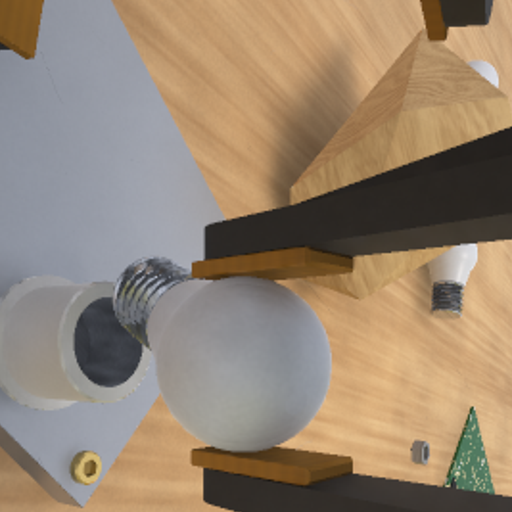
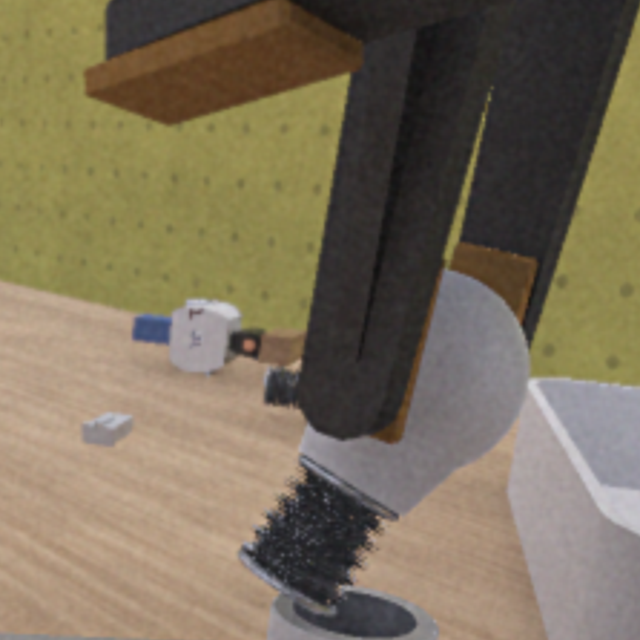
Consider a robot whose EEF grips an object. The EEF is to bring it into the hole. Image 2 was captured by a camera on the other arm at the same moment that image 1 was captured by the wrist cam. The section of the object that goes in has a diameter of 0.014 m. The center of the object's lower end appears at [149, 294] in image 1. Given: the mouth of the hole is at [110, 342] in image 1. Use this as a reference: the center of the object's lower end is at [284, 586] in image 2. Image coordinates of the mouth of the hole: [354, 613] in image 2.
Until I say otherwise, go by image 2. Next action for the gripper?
Tilt the object's back end 25° left and 13° towards the camera, pivoting on its leading end. Move the object 8.5 mm right and 4.4 mm away from the camera. Then guide it straight in.
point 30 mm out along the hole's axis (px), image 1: [261, 340]
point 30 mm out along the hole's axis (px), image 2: [390, 361]
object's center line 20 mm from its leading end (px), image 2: [379, 438]
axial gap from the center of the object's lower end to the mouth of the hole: 3.6 mm
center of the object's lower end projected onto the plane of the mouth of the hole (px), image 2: [280, 615]
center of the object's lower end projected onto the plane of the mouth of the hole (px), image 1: [134, 295]
